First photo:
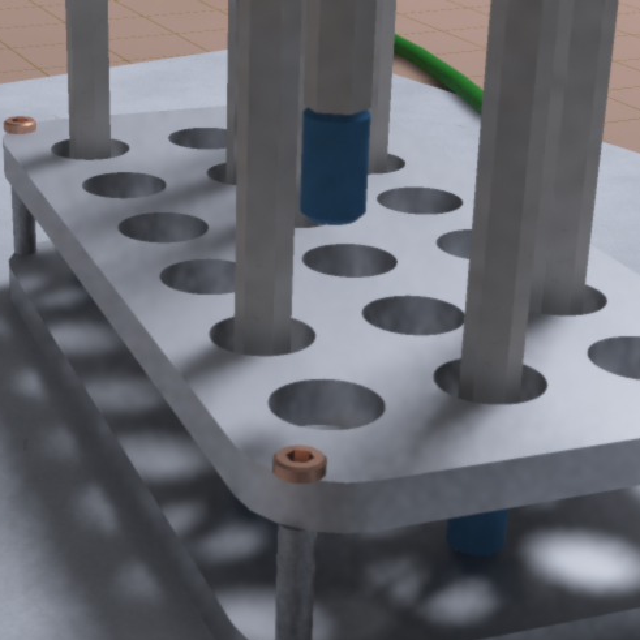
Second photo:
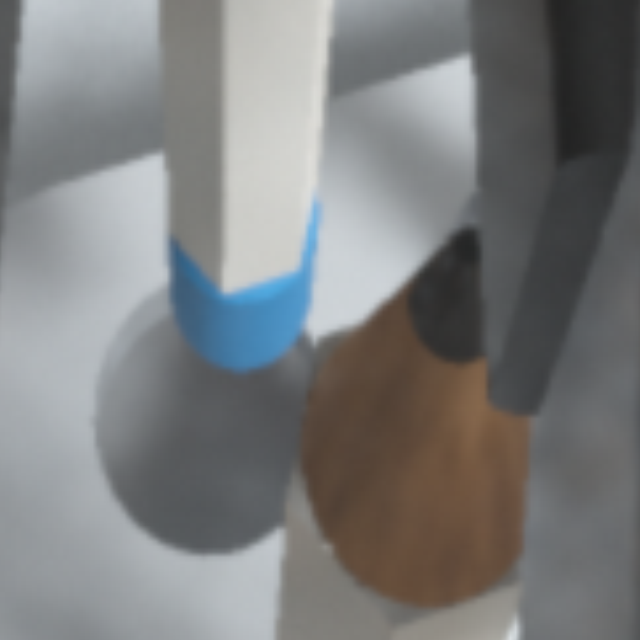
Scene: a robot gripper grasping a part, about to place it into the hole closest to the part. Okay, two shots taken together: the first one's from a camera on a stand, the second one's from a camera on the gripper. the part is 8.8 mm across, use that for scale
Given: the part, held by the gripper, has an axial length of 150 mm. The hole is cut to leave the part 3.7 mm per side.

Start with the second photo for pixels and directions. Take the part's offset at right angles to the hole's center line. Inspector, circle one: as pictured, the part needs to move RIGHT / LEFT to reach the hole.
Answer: Left
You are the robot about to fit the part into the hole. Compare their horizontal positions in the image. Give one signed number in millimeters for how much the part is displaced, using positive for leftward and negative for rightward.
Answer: -1.8 mm
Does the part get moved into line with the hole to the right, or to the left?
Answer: left
